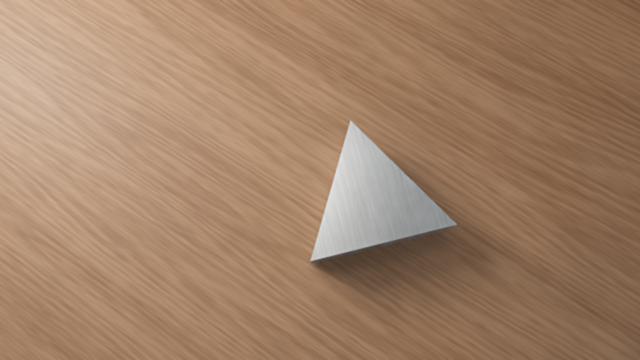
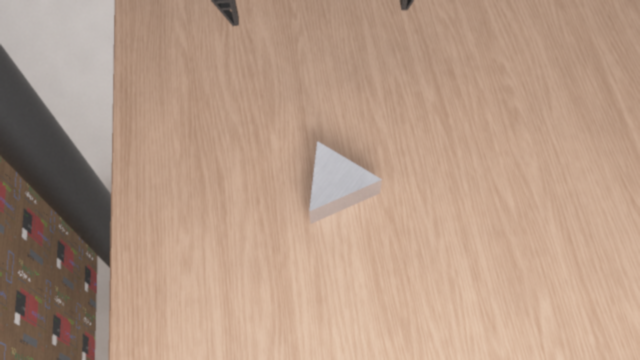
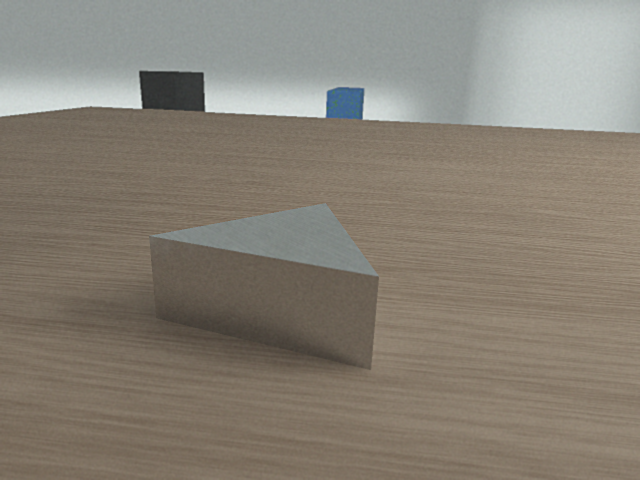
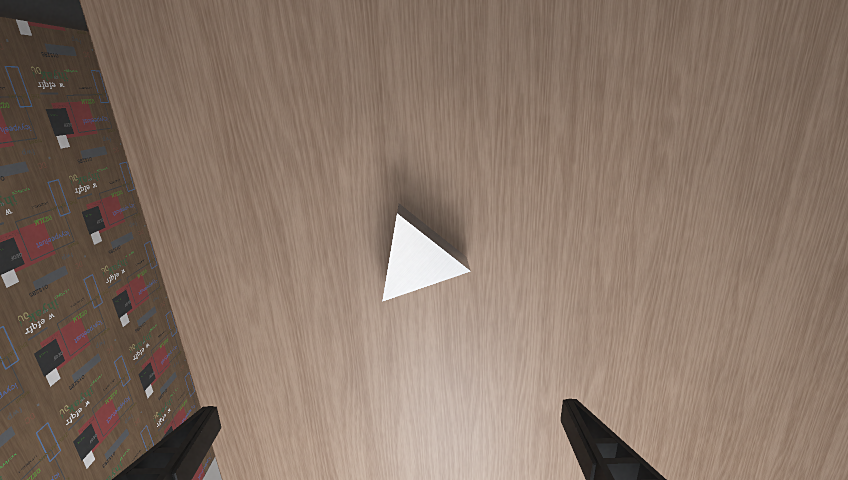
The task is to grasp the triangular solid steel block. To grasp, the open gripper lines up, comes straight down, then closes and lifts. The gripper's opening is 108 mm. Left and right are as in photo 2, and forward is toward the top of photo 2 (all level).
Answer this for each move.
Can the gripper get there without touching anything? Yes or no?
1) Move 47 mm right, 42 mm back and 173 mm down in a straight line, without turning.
Yes
